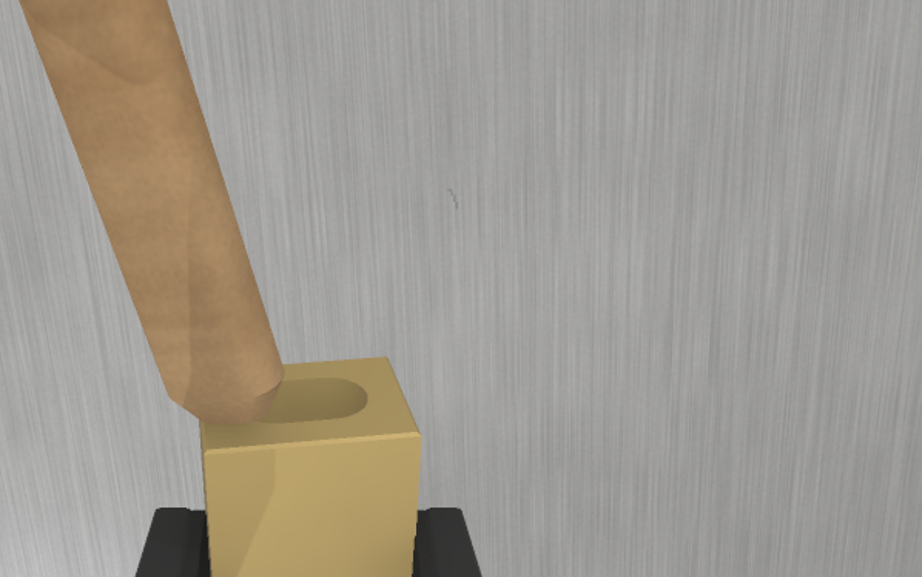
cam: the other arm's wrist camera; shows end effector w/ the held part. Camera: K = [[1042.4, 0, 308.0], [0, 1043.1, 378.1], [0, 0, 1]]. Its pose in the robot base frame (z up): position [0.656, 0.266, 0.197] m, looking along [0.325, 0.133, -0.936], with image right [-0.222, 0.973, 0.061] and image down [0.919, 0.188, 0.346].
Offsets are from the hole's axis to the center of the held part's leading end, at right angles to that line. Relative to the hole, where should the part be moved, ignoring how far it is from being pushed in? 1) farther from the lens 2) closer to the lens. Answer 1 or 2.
1
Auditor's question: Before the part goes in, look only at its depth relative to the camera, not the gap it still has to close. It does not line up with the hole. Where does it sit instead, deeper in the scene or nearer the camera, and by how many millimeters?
Nearer the camera, 5.1 mm
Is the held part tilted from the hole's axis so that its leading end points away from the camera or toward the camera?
Toward
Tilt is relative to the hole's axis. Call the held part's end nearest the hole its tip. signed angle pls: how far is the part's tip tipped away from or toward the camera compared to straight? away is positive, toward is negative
-4.0°
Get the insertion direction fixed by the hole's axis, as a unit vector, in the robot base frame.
[0.96, 0.23, -0.17]
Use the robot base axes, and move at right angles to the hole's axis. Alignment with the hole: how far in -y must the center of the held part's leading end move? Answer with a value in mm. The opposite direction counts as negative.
-7.5
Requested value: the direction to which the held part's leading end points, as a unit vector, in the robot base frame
[0.87, 0.48, -0.10]
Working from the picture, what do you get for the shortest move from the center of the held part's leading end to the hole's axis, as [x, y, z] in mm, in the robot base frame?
[-2.7, 7.5, -4.9]
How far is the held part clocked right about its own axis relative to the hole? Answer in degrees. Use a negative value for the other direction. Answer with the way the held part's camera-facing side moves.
-31.8
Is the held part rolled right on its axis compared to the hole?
No
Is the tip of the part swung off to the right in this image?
Yes.
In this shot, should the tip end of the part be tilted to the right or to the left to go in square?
It should be tilted to the left.
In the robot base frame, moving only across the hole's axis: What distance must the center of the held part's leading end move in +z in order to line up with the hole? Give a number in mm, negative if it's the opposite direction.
-4.9
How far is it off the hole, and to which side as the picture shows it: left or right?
7.9 mm to the left
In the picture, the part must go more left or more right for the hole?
More right
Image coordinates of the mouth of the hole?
(302, 399)
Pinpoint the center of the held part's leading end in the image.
(235, 412)
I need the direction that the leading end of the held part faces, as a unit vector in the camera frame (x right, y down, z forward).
[0.26, 0.86, 0.44]
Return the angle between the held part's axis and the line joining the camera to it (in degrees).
63.4°
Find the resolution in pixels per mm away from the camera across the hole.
4.4
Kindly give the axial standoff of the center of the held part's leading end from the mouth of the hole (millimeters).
1.7 mm
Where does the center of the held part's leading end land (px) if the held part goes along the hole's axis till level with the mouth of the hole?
(236, 424)
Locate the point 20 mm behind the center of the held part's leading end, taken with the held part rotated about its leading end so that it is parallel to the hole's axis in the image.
(228, 251)
